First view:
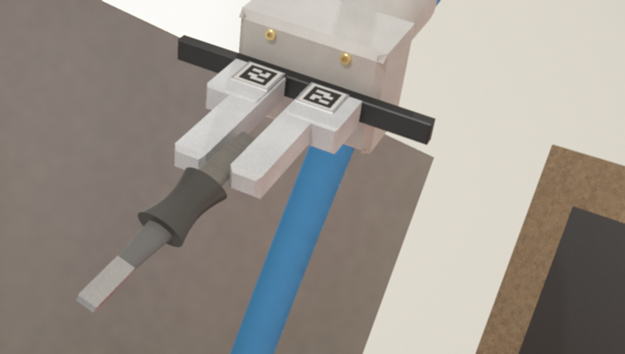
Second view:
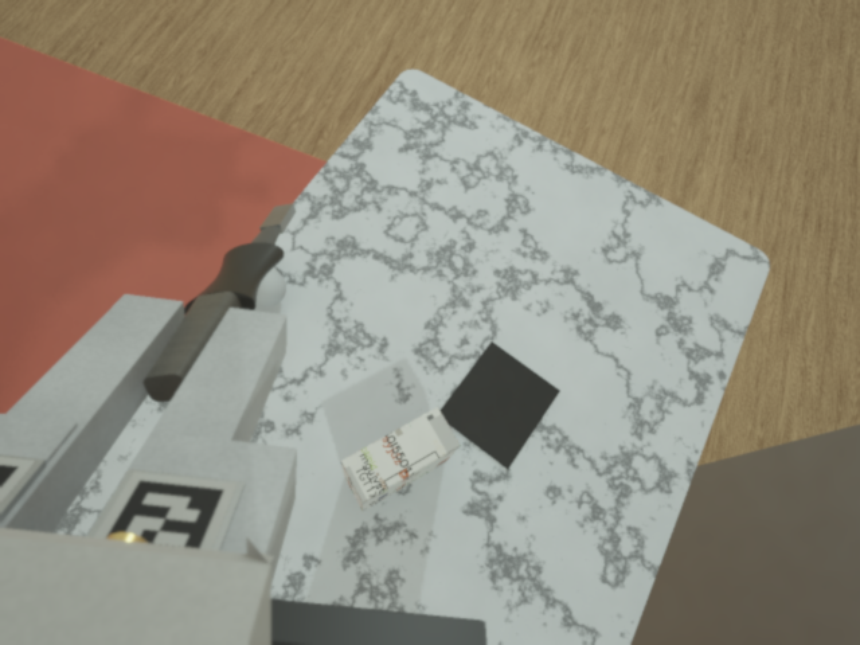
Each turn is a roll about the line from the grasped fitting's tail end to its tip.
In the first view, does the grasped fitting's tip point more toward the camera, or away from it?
toward
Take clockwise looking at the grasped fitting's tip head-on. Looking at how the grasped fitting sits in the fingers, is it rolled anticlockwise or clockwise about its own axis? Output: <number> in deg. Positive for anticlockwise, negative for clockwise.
-18
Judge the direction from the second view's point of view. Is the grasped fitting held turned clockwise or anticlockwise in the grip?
anticlockwise
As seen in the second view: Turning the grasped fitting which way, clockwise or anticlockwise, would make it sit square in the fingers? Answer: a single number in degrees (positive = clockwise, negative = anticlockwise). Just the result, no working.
18
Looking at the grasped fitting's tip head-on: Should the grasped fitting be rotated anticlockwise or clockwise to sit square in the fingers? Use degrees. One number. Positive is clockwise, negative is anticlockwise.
-18
